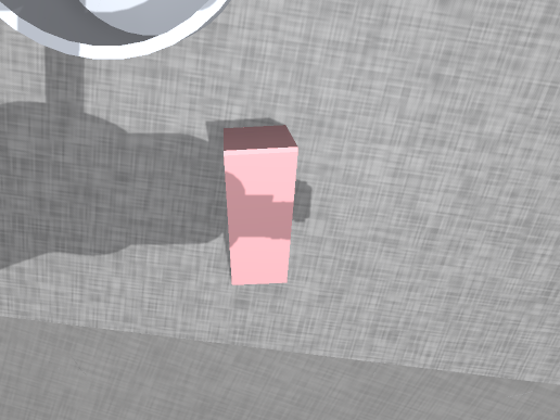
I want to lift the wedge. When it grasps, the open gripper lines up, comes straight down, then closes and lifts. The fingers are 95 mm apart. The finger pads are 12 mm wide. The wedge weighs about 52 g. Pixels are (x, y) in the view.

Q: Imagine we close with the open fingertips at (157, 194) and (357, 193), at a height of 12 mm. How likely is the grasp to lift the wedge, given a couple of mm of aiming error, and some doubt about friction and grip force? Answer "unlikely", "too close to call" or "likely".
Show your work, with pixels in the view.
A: Way in: clear.
The fingers overlap it by 20 mm from their tips.
Width at the pads: 29 mm
Once gripped, the pads press on it head-on.
Weight: about 52 g
Center of mass: (258, 196), 1 mm horizontally from the middle of where it's gripped
The pads can hold that.
Answer: likely
